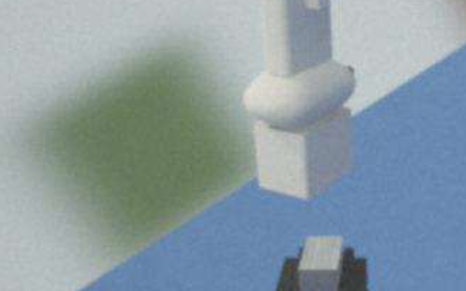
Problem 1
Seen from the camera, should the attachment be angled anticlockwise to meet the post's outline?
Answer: Yes
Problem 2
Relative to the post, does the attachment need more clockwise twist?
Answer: No.
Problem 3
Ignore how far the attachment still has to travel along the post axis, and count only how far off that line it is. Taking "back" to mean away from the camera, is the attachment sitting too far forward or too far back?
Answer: too far back
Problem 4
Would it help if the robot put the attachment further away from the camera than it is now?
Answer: No
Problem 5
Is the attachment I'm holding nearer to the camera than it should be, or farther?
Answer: It's farther than it should be.
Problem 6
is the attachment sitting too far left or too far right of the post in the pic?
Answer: too far left
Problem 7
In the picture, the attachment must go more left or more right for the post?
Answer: More right
